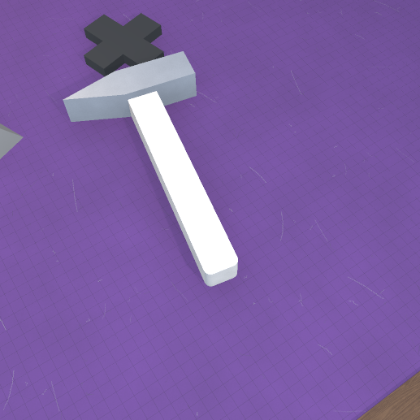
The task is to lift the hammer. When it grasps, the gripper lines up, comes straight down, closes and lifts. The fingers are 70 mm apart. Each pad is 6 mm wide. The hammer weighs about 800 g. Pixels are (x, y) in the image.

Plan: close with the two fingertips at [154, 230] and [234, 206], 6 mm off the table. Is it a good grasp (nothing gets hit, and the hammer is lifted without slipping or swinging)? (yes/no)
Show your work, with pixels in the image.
Way in: clear.
The fingers overlap it by 17 mm from their tips.
Width at the pads: 28 mm
Once gripped, the pads press on it about 5° from head-on.
Weight: about 800 g
Center of mass: [145, 96], 137 mm horizontally from the middle of where it's gripped
That's more twist than the pads can resist.
Answer: no
